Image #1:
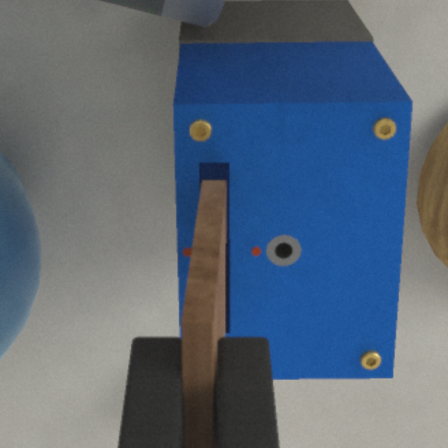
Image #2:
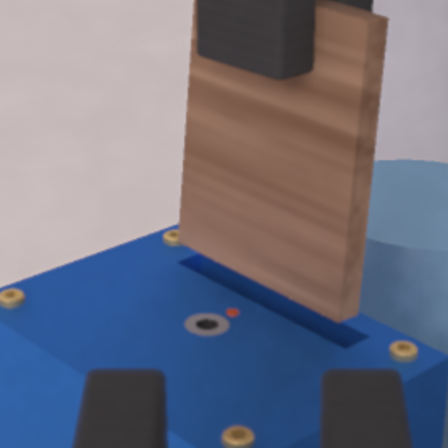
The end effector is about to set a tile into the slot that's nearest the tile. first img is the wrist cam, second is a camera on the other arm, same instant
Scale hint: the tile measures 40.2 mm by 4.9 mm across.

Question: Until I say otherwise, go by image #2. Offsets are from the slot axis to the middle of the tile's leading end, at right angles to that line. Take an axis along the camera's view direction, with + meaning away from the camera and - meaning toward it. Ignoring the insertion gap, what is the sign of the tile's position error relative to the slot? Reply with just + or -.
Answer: +

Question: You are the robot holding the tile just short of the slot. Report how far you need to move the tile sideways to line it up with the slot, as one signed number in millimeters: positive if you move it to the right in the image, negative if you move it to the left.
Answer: +1 mm

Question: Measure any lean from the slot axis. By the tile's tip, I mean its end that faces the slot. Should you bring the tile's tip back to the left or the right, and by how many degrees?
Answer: The right, 2°

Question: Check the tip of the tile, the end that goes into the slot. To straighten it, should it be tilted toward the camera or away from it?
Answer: Away from it

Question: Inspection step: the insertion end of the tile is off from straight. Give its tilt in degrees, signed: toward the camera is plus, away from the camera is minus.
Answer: 2°
